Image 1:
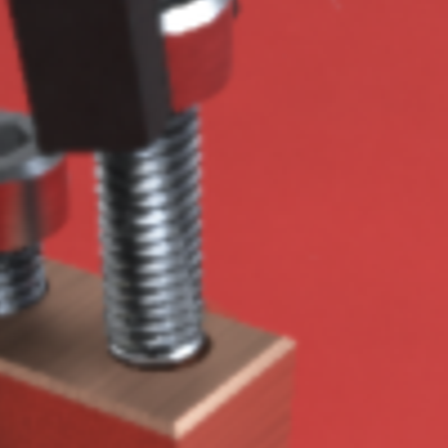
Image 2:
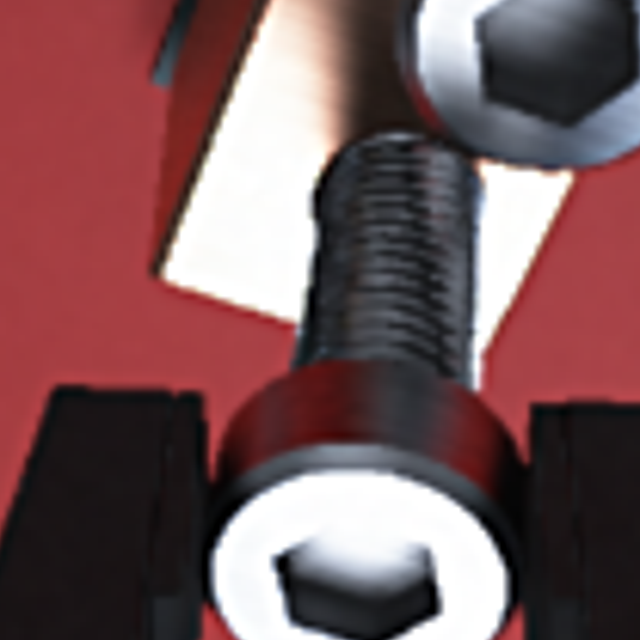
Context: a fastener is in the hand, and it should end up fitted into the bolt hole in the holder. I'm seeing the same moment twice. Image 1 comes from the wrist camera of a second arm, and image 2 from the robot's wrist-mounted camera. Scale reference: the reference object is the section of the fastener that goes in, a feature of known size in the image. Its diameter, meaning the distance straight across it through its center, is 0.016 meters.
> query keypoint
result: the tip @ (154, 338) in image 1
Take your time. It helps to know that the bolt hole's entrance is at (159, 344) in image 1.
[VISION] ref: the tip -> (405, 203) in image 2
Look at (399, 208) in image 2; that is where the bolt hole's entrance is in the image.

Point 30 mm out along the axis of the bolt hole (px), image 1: (160, 155)
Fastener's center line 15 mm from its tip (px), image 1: (150, 250)
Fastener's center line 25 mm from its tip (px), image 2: (385, 362)
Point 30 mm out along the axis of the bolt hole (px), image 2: (401, 408)
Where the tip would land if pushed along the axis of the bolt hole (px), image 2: (405, 199)
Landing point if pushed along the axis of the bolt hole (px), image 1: (154, 342)
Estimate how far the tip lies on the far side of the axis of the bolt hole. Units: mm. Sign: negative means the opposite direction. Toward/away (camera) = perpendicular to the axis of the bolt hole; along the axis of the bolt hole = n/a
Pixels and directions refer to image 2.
-1.0
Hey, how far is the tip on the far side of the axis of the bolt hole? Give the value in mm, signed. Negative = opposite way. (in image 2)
-1.0
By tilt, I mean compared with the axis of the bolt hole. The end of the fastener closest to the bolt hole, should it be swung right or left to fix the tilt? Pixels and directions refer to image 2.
It should be swung left.
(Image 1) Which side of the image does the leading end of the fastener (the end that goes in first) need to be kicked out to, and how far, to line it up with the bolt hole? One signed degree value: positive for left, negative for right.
2°
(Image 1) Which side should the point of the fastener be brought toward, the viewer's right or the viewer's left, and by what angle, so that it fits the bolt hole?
The viewer's left, 2°
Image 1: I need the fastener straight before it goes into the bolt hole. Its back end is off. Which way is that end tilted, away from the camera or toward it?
Toward the camera.
